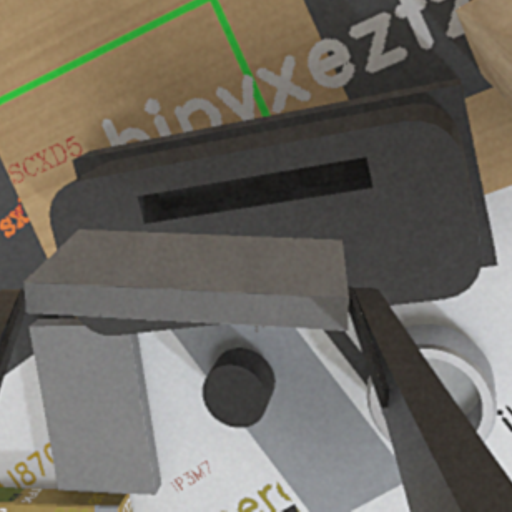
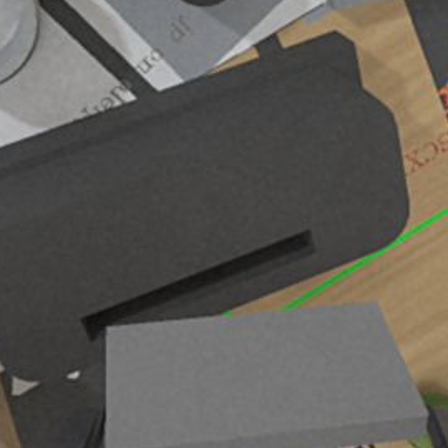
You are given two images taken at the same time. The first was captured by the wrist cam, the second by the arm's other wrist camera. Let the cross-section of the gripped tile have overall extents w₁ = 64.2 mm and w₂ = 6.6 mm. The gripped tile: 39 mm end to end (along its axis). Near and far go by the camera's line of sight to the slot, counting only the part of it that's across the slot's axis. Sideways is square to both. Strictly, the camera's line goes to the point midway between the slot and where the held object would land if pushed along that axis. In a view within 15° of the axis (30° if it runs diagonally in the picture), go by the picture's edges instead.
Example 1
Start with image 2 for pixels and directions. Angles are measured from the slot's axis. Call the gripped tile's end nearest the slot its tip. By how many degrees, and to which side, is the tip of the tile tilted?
9° to the right
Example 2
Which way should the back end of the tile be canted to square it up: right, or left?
It should be canted right.
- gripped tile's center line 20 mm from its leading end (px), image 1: [195, 274]
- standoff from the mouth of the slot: 29.6 mm
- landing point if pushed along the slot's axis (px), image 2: [213, 263]
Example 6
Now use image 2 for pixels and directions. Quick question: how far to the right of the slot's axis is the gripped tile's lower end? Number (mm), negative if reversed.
5.4
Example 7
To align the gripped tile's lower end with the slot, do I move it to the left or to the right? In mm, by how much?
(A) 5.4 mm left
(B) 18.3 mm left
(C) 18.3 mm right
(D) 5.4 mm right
A
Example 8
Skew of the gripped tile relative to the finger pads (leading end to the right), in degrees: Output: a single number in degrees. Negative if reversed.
-9
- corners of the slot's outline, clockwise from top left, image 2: [79, 318], [310, 228], [316, 253], [90, 342]
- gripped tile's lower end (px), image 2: [244, 324]
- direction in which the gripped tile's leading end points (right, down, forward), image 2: [-0.16, -0.52, 0.84]
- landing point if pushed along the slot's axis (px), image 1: [237, 213]
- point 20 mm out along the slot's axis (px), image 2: [221, 326]
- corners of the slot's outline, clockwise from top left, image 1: [137, 196], [366, 156], [373, 188], [144, 224]
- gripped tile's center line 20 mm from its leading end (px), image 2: [257, 380]
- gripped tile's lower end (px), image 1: [207, 247]
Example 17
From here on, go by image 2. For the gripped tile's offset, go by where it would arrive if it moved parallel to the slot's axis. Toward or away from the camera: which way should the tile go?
Away from the camera
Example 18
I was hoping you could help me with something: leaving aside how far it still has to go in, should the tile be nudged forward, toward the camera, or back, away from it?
back
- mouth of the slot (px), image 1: [249, 192]
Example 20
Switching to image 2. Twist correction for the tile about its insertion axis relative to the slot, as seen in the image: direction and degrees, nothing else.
counterclockwise 13°
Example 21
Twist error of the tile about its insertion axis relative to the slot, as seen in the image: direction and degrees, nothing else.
clockwise 13°
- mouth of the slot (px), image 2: [201, 285]
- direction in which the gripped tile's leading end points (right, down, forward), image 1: [0.15, -0.13, 0.98]
